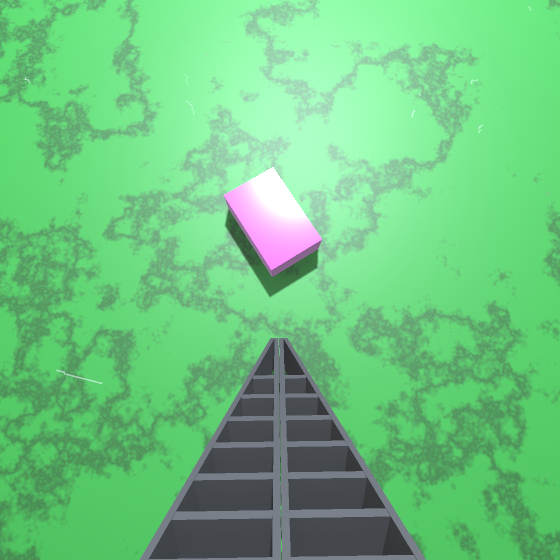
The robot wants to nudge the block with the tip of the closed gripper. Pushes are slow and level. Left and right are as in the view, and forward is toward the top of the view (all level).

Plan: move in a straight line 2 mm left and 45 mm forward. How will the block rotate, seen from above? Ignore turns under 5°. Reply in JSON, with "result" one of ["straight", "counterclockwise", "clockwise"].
{"result": "straight"}

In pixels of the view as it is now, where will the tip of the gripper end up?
(273, 246)

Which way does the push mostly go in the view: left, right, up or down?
up

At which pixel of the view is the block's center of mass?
(272, 222)

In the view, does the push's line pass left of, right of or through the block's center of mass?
Through it
